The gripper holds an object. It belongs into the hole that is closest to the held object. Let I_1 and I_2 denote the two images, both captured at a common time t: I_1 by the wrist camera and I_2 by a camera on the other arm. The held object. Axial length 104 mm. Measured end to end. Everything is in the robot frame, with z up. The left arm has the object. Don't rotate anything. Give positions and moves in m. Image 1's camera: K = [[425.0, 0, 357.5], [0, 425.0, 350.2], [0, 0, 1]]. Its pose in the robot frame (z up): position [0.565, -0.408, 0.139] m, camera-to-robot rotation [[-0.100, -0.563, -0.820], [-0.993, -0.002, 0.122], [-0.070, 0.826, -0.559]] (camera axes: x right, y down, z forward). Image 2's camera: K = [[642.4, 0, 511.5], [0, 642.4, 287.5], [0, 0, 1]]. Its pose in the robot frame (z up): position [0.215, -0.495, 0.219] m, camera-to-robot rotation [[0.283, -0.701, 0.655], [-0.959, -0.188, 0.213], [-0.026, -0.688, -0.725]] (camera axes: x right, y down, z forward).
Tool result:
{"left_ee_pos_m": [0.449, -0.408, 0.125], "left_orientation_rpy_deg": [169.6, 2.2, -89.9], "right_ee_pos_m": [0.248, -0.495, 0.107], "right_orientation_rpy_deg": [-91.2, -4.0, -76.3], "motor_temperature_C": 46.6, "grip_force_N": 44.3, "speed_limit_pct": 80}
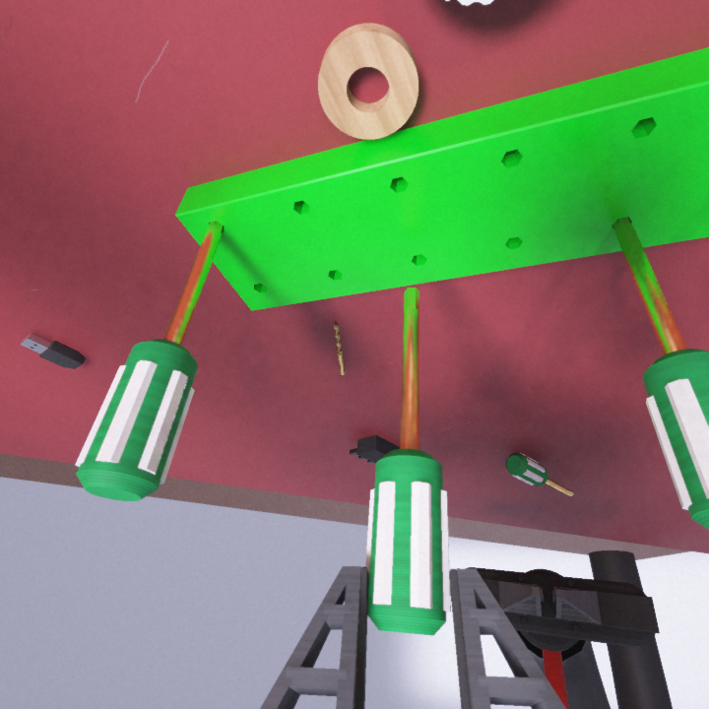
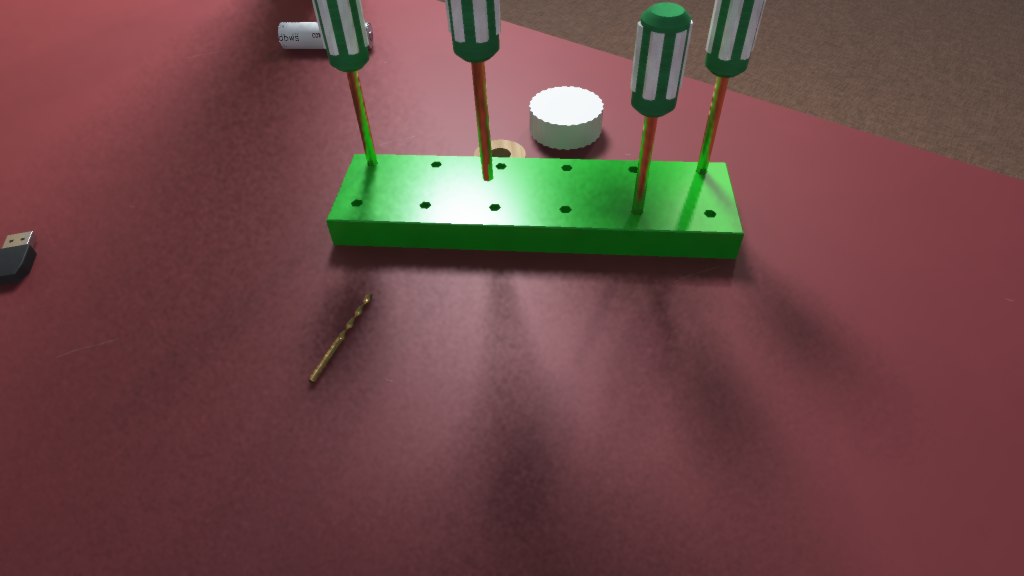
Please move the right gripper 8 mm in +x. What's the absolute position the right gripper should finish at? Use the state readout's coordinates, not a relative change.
[0.256, -0.495, 0.107]
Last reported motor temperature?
46.6 C
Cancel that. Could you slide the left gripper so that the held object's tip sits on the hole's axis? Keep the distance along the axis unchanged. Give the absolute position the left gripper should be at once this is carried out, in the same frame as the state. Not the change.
[0.448, -0.411, 0.125]
